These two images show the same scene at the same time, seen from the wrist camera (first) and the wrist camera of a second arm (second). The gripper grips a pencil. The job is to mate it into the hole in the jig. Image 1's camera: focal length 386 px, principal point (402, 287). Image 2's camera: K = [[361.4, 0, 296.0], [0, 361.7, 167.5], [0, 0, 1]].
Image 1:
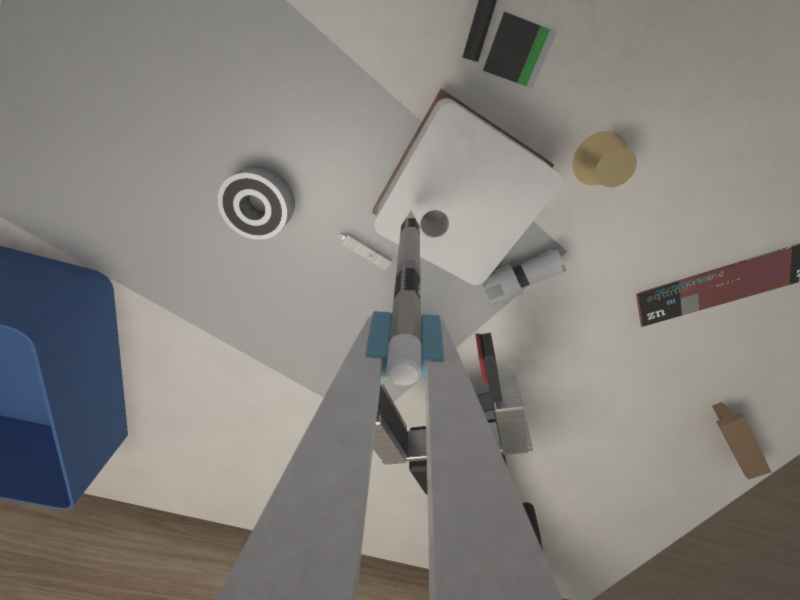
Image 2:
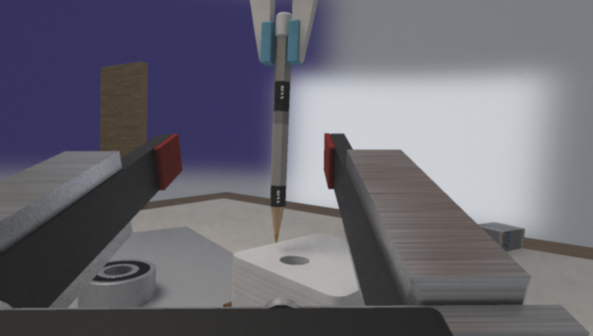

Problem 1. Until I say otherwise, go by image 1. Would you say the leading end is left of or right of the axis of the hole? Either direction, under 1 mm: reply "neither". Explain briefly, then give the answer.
Leading end at (411, 211), hole at (434, 224)
Gap along the axis ≈ 5.6 mm
Pushed straight in, it lands at (411, 207)
Its miss has a component of 23.1 px left
Scale that way ≈ 1.68 px/mm
Offset = 23.1 / 1.68 = 13.8 mm
Answer: Left

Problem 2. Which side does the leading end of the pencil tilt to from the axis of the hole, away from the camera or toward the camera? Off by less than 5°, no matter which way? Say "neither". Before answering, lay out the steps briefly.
Leading end at (411, 211)
50 mm back along its center line: (409, 247)
If it were straight, that would be at (409, 247)
The difference has a component of 0.0 px away from the camera
At about 1.97 px/mm, that's 0.0 / 1.97 = 0.0 mm
Its tail end leans asin(0.0 / 50) = 0° that way
Answer: neither

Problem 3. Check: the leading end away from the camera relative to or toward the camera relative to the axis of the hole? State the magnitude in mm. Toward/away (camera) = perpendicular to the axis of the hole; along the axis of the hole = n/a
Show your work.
Image 1: leading end at (411, 211), hole at (434, 224)
Image 2: leading end at (276, 242), hole at (294, 259)
Let g be the gap along the axis, d the offset away from image 1's camera, and s the offset to the right in image 1
s ≈ -13.7 mm
In image 1 it looks -9.0 mm out along the axis: 0.37 g + 0.93 d + 0.07 s = -9.0
In image 2 it looks 9.4 mm out along the axis: 0.95 g - 0.31 d - 0.05 s = 9.4
Solving: g = 5.6 mm, d = -10.9 mm
Answer: 10.9 mm toward
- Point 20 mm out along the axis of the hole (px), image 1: (436, 237)
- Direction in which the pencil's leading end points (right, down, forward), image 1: [0.03, -0.51, 0.86]
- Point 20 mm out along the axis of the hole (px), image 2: (296, 225)
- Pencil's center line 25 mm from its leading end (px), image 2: (277, 201)
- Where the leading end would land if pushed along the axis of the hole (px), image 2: (275, 251)
